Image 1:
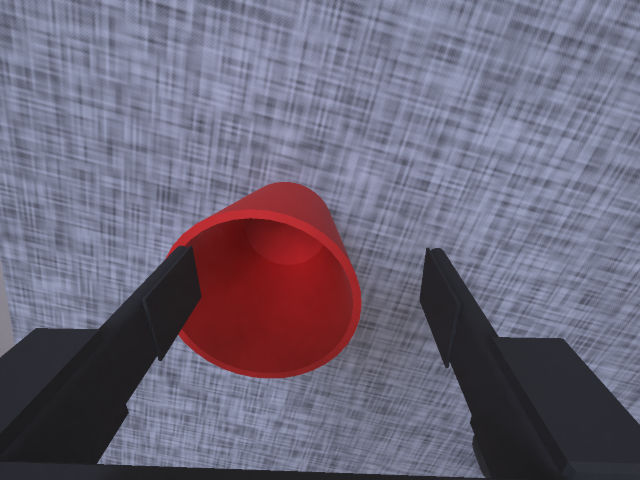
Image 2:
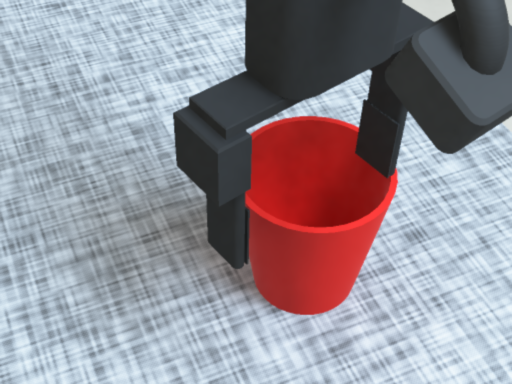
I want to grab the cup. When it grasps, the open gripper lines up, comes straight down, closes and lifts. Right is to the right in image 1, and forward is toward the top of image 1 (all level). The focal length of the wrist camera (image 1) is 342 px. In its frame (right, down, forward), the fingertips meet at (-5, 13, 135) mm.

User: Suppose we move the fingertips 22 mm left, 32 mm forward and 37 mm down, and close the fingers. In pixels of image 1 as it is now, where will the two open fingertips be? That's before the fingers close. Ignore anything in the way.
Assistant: (168, 170) and (362, 170)

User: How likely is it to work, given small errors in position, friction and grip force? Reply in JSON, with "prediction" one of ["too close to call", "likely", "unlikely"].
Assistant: {"prediction": "unlikely"}
